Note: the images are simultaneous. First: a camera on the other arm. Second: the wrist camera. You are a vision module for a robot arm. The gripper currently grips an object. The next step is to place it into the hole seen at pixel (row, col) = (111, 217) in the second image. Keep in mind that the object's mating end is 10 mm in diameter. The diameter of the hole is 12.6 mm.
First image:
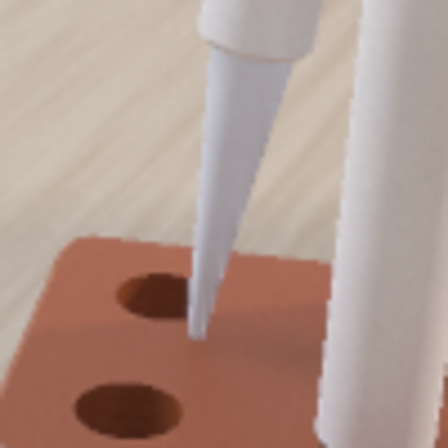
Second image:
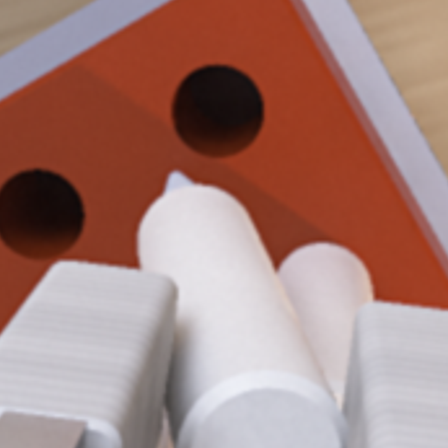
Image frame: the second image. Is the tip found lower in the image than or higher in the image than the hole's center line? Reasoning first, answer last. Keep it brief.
Tip at [176, 179], hole at [217, 111]
Gap along the axis ≈ 0.3 mm
Pushed straight in, it lands at [176, 179]
Its miss has a component of 67.8 px toward the bottom of the picture
Scale that way ≈ 7.4 px/mm
Offset = 67.8 / 7.4 = 9.2 mm
Answer: Lower

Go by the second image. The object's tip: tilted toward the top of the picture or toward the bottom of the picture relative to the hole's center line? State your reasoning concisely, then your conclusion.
Tip at [176, 179]
50 mm back along its center line: [205, 269]
If it were straight, that would be at [138, 249]
The difference has a component of 20.8 px toward the bottom of the picture
At about 9.17 px/mm, that's 20.8 / 9.17 = 2.3 mm
Its rear end leans asin(2.3 / 50) = 3° that way, so its tip points toward the top of the picture
Answer: Up

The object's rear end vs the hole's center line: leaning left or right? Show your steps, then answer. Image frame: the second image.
Tip at [176, 179]
50 mm back along its center line: [205, 269]
If it were straight, that would be at [138, 249]
The difference has a component of 65.8 px right
At about 9.34 px/mm, that's 65.8 / 9.34 = 7.0 mm
Its rear end leans asin(7.0 / 50) = 8° that way, so its tip points left
Answer: Right
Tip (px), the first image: [194, 335]
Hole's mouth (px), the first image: [164, 296]
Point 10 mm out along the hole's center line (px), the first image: [169, 225]
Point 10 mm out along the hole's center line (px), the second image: [213, 120]
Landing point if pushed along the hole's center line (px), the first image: [194, 337]

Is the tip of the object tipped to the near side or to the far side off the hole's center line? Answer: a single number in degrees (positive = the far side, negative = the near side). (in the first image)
-5

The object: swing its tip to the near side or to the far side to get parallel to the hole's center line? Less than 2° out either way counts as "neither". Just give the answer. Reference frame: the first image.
Far side

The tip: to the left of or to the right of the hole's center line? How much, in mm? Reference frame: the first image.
4.0 mm right
